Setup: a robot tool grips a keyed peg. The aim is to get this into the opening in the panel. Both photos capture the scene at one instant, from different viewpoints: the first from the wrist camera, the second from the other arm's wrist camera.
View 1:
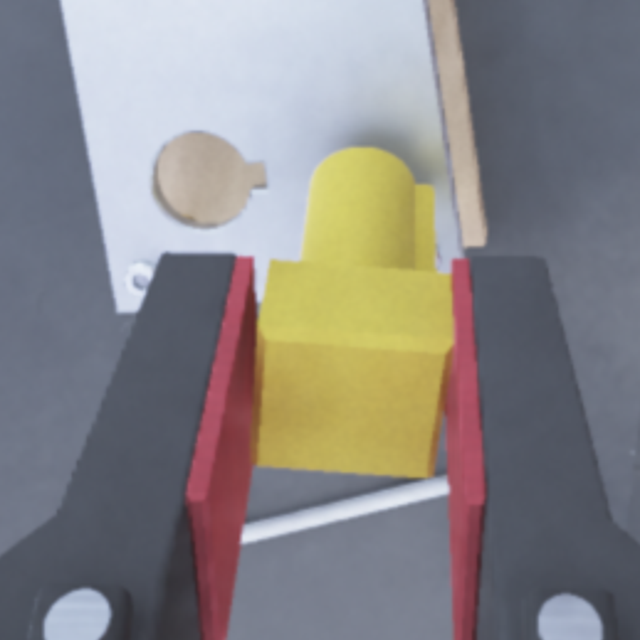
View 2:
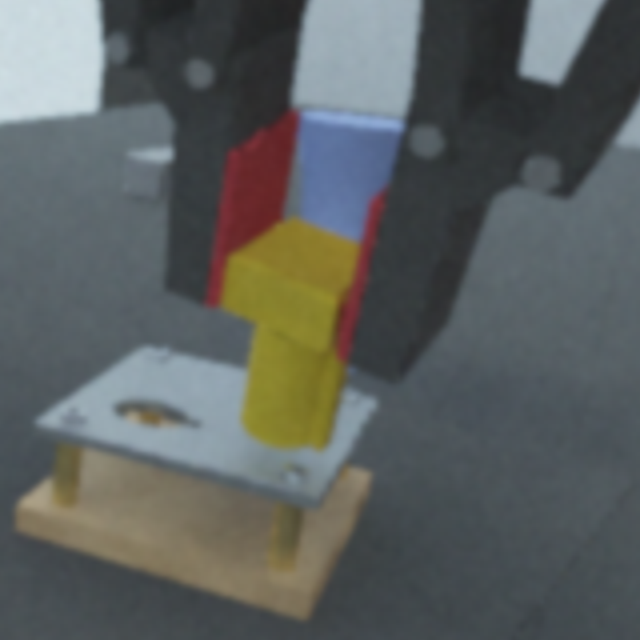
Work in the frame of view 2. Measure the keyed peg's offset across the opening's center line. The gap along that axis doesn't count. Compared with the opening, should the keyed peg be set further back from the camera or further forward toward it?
Further back
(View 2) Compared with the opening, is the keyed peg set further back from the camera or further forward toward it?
Further forward
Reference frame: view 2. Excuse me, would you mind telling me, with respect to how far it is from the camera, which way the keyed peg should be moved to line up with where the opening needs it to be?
Farther from the camera
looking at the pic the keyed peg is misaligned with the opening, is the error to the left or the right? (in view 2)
to the right
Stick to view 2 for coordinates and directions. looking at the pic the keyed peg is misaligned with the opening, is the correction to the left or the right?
to the left
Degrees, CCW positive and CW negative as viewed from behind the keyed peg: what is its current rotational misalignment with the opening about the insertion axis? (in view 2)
-15°
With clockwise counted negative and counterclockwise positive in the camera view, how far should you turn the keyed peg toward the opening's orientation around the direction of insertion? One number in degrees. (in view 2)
+15°
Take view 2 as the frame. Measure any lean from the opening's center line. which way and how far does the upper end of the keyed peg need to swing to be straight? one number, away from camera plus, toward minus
+18°
